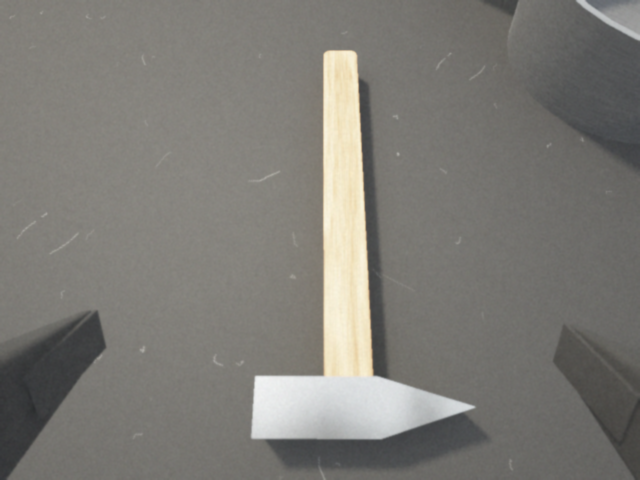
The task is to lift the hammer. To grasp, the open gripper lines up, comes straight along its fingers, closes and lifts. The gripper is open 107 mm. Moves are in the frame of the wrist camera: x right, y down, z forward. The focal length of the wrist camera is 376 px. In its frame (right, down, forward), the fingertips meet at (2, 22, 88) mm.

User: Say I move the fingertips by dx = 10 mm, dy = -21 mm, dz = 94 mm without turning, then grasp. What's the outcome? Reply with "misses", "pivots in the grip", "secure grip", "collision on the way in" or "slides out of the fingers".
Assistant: secure grip

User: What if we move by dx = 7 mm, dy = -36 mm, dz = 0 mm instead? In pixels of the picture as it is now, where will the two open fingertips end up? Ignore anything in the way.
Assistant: (131, 177) and (586, 186)
